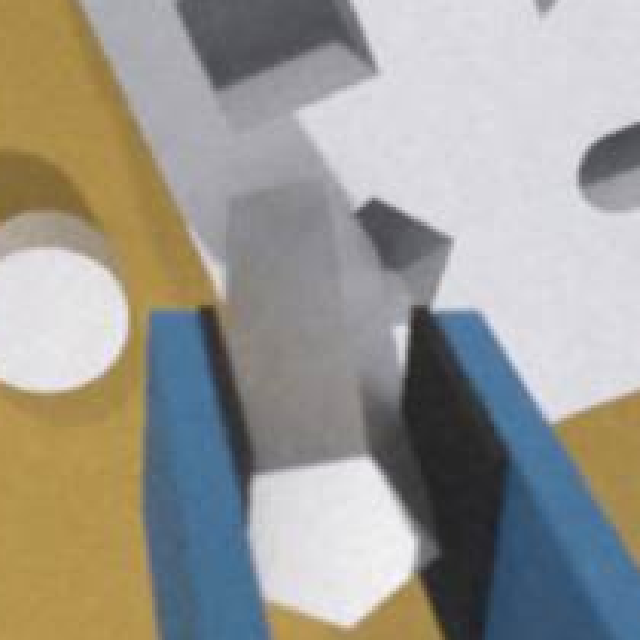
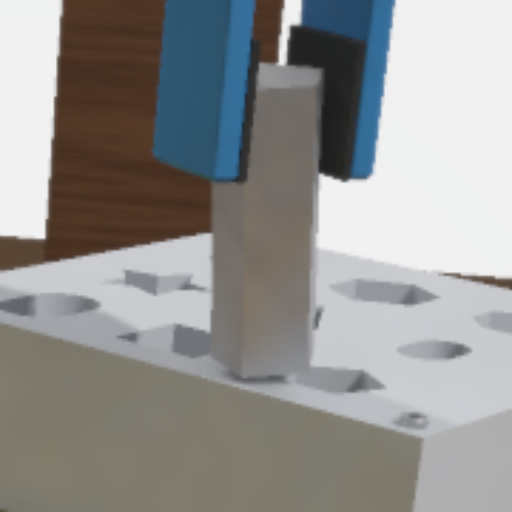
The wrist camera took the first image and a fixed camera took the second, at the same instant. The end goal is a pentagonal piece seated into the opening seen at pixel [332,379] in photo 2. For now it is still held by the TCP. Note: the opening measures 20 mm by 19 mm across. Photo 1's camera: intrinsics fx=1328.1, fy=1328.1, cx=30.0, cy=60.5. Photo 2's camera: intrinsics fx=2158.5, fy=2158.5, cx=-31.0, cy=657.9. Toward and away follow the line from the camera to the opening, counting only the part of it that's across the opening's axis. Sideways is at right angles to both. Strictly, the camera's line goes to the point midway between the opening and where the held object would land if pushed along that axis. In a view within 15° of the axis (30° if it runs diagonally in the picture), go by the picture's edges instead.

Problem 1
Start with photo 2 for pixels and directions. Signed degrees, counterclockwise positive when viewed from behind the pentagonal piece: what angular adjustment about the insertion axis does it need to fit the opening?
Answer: +25

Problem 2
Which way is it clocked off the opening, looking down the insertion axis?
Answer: Clockwise

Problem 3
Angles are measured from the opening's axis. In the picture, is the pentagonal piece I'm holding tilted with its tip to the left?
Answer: No

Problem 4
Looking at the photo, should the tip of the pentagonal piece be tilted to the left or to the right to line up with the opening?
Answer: To the left.

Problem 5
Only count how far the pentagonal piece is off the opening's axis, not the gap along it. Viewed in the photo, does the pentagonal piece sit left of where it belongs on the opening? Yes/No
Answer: Yes

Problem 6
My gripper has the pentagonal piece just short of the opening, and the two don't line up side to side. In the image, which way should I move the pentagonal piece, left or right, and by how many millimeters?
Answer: Right, 12.6 mm

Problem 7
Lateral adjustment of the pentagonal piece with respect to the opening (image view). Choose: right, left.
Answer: Right

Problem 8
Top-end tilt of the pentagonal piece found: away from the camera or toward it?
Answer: The top end is tilted 7° toward the camera.
